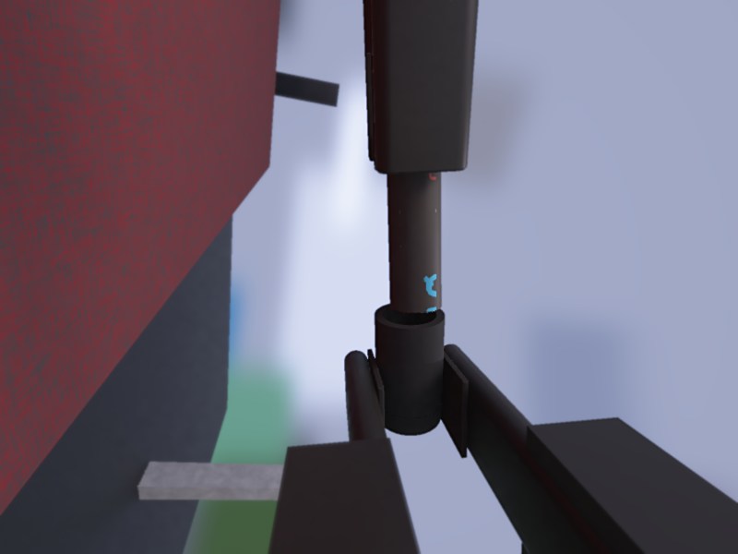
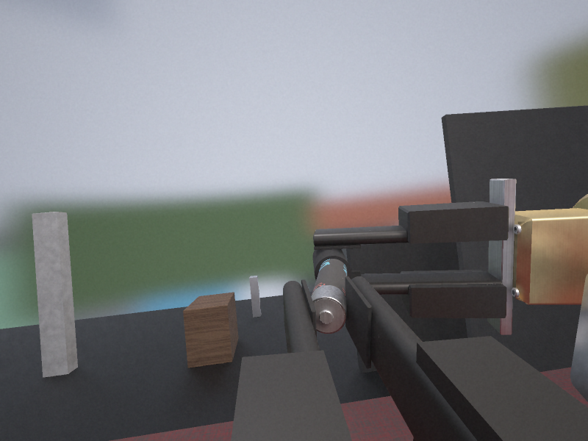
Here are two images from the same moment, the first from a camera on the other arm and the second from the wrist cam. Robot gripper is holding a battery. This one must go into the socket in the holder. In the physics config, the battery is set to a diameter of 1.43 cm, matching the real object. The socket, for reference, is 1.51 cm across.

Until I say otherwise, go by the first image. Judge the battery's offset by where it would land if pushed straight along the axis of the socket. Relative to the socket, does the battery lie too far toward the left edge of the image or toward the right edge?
It lies too far toward the right edge.
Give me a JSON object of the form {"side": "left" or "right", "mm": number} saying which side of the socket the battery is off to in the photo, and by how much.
{"side": "right", "mm": 1.7}
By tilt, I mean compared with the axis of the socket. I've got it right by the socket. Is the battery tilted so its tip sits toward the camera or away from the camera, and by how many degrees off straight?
Tip toward the camera, 8.4°
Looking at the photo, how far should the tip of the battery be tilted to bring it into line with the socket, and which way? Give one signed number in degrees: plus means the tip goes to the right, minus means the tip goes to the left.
-1.6°
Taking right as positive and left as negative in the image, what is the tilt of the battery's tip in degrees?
1.6°
